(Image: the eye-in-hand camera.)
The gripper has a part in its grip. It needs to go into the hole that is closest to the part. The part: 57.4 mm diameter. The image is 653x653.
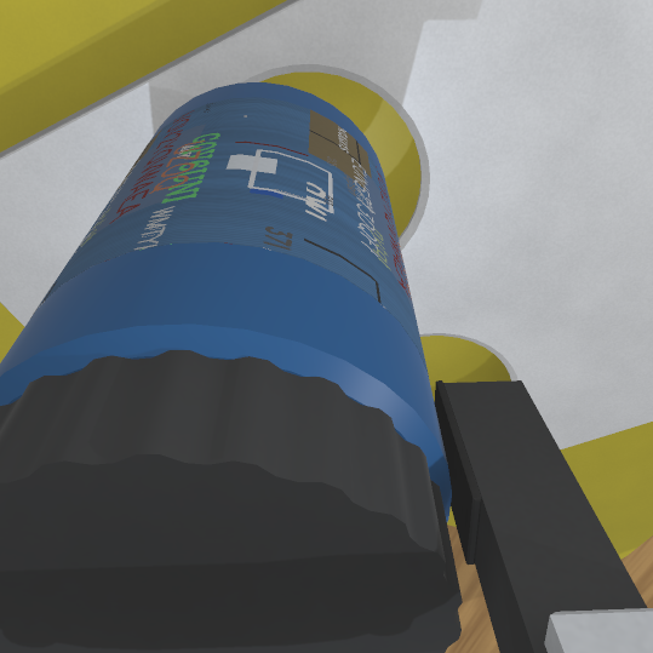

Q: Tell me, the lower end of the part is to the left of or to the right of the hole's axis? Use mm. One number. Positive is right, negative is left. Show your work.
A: Leading end at (265, 204), hole at (310, 189)
Gap along the axis ≈ 15.7 mm
Pushed straight in, it lands at (270, 177)
Its miss has a component of 41.2 px left
Scale that way ≈ 3.87 px/mm
Offset = 41.2 / 3.87 = 10.6 mm
Answer: -10.6
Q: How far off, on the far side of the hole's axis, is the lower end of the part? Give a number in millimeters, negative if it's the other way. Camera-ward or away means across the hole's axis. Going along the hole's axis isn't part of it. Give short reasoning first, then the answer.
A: Leading end at (265, 204), hole at (310, 189)
Gap along the axis ≈ 15.7 mm
Pushed straight in, it lands at (270, 177)
Its miss has a component of 6.6 px to the near side
Scale that way ≈ 3.57 px/mm
Offset = 6.6 / 3.57 = 1.8 mm
Answer: -1.8
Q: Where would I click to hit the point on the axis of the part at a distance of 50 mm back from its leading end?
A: (242, 336)
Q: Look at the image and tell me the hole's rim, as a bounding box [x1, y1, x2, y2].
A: [197, 73, 422, 282]
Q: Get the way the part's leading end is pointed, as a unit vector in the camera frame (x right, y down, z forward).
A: [-0.03, -0.57, 0.82]
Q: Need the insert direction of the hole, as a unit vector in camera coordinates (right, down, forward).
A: [-0.03, -0.57, 0.82]
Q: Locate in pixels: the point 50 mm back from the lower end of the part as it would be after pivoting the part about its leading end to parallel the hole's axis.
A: (242, 336)
